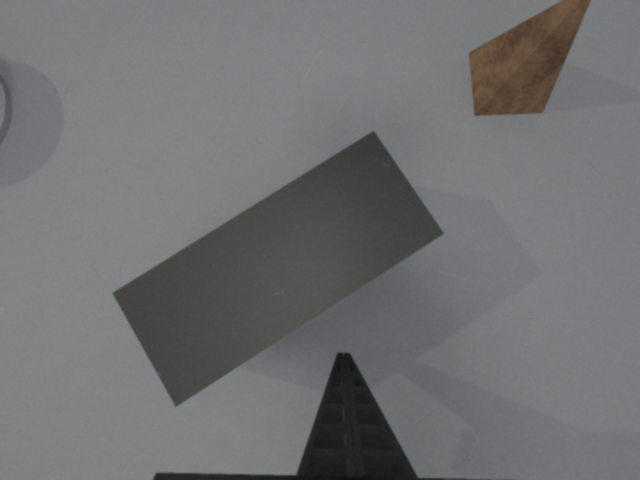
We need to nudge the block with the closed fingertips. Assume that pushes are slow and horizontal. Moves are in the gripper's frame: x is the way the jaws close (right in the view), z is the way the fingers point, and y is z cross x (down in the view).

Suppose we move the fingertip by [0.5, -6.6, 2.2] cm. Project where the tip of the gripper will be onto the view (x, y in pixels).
[353, 225]

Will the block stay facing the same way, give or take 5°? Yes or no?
No

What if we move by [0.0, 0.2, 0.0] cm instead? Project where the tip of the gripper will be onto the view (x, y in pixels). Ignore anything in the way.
[343, 362]

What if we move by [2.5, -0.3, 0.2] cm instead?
[391, 352]
